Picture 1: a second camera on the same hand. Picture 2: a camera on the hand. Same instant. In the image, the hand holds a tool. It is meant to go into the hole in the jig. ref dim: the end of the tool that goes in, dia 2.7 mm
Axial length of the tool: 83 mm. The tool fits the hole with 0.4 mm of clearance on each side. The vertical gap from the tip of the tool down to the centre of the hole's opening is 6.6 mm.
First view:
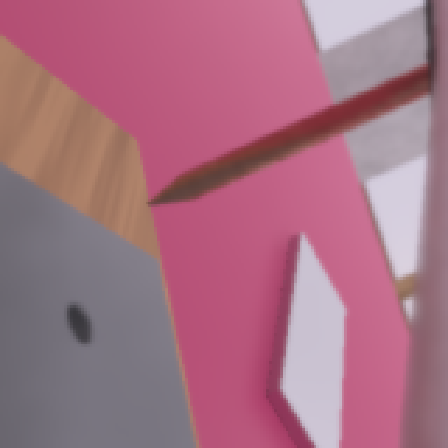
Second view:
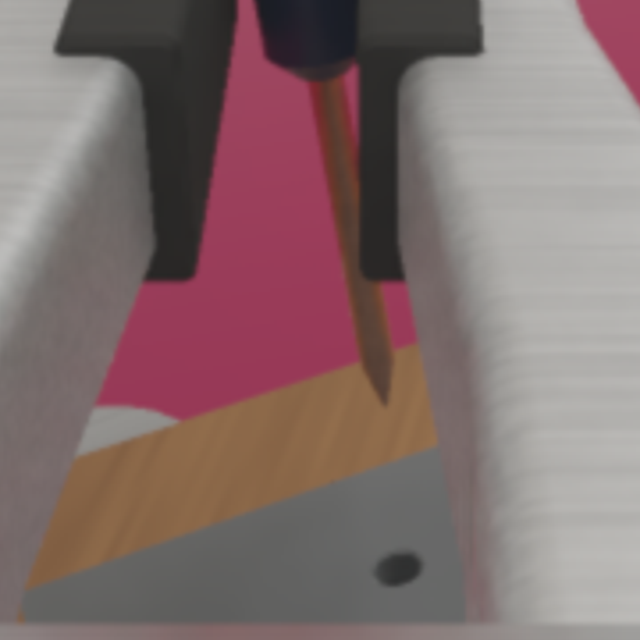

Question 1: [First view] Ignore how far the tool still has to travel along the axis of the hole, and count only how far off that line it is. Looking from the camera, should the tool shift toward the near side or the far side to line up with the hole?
Near side
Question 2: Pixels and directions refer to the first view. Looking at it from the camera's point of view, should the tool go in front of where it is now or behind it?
front
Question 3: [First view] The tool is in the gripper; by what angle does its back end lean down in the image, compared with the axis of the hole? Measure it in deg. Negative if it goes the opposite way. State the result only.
0
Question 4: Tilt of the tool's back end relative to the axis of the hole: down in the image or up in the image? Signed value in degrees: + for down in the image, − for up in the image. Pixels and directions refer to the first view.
0
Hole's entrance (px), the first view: (80, 323)
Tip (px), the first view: (148, 204)
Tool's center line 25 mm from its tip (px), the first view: (394, 93)
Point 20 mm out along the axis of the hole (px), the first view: (289, 231)
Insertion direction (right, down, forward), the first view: [-0.90, 0.41, 0.15]
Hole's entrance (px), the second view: (397, 567)
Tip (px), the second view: (385, 405)
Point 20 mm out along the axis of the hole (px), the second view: (351, 335)
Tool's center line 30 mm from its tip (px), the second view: (321, 56)
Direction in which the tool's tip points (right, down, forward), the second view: [0.15, 0.93, 0.34]
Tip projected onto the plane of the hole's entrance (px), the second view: (398, 475)
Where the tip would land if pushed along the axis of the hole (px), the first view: (87, 232)
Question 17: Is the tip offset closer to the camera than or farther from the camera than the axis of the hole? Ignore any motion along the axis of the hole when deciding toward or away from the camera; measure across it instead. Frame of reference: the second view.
Farther
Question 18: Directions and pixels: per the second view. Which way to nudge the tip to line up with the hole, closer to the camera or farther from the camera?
Closer
